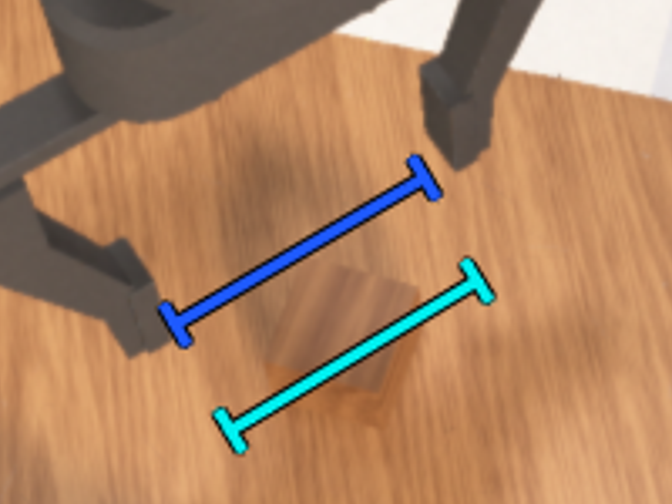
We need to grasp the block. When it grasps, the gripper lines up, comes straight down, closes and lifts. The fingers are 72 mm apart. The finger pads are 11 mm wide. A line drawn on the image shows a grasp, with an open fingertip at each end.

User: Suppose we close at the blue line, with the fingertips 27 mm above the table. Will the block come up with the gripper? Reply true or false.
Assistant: false
